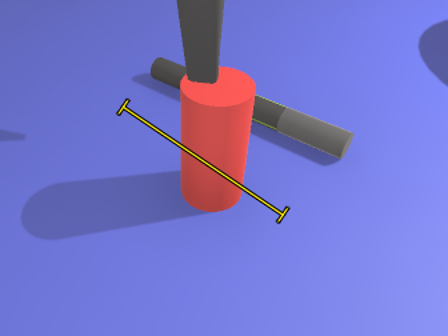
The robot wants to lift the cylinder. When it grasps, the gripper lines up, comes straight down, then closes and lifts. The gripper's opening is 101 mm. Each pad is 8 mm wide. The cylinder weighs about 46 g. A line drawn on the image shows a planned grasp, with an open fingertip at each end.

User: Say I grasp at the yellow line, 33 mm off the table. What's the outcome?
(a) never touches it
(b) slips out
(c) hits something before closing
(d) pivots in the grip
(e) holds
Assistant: b
